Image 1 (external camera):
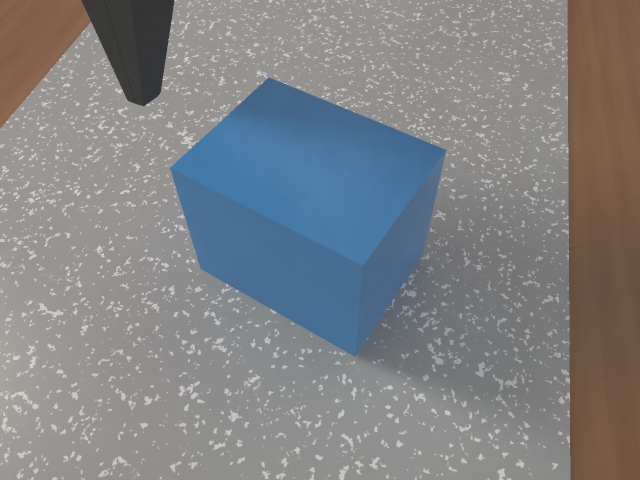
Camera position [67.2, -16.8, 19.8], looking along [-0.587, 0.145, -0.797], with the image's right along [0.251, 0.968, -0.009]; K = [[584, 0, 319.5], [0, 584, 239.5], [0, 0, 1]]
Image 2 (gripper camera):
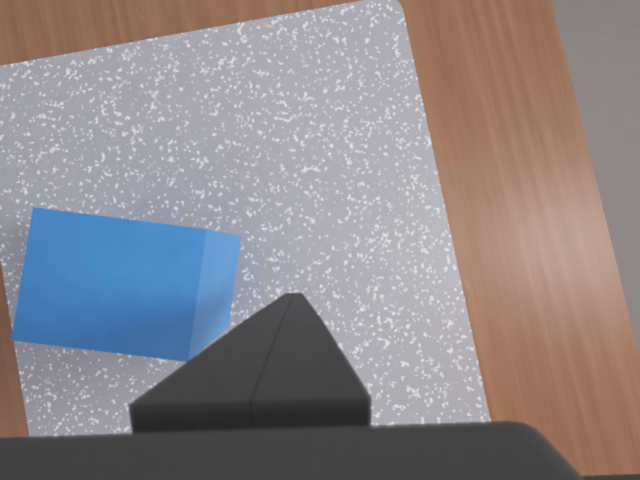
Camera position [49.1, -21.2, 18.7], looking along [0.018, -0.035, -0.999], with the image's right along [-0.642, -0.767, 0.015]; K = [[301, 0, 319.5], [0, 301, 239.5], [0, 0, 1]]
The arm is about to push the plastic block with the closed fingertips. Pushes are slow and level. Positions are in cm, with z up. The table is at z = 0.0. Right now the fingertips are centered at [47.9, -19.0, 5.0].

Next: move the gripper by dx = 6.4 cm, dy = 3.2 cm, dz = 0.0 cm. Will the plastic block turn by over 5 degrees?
Yes.

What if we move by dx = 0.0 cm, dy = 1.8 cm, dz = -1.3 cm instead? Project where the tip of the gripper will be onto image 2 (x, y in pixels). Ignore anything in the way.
[267, 323]

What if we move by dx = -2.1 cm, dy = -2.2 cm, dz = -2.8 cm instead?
[353, 298]
